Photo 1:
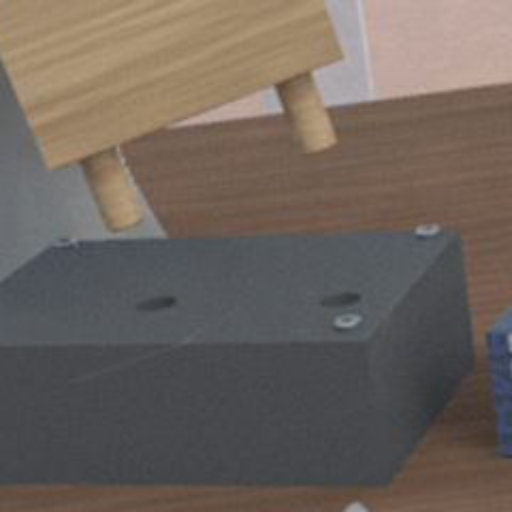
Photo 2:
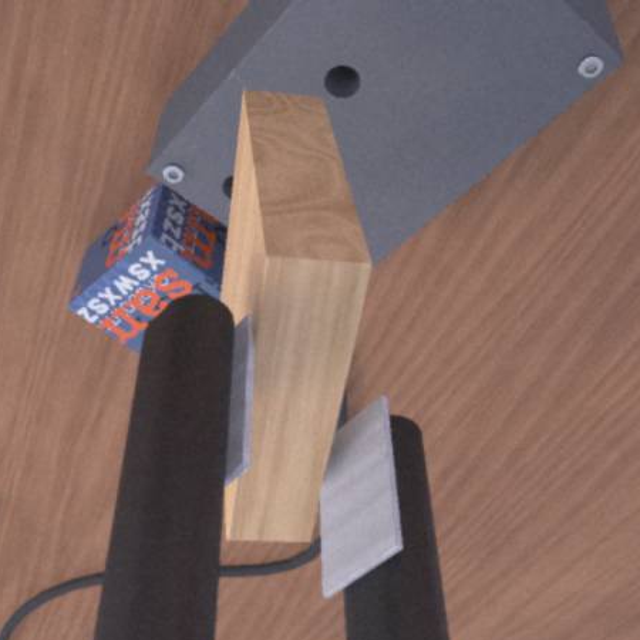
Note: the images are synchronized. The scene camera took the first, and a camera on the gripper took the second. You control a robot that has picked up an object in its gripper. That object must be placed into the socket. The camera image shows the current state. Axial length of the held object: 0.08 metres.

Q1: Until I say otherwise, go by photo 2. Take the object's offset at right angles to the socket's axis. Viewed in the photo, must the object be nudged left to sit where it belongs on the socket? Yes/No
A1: No

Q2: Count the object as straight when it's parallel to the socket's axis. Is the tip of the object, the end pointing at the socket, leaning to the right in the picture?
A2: No

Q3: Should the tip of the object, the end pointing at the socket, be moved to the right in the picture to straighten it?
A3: Yes

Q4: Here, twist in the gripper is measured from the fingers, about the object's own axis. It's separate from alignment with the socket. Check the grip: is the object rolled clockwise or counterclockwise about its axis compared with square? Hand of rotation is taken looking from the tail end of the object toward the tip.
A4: counterclockwise

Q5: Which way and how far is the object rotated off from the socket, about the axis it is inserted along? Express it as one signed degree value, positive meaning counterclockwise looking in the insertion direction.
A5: +31°

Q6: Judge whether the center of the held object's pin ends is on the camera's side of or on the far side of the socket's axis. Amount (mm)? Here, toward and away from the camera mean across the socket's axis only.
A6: camera's side, 1 mm

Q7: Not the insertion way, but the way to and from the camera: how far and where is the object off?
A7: 1 mm too close to the camera

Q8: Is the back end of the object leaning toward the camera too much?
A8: Yes

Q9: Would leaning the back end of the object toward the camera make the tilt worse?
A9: Yes
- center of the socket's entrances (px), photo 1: (246, 302)
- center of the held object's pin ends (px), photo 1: (223, 187)
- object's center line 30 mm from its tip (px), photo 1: (166, 41)
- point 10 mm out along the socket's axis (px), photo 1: (238, 255)
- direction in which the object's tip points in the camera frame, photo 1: [0.33, 0.88, 0.33]
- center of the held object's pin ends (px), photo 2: (260, 194)
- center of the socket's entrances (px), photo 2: (287, 137)
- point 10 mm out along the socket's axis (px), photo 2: (285, 161)
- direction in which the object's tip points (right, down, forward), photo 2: [-0.09, -0.64, 0.77]
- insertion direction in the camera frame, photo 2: [0.06, -0.76, 0.65]
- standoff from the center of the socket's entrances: 26 mm
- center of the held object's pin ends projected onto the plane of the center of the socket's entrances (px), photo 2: (268, 130)
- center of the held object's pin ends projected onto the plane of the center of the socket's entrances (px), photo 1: (245, 310)

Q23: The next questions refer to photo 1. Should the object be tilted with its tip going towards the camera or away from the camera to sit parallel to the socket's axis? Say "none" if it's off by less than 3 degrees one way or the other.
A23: away

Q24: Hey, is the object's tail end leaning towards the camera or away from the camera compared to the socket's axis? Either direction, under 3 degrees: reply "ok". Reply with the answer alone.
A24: away
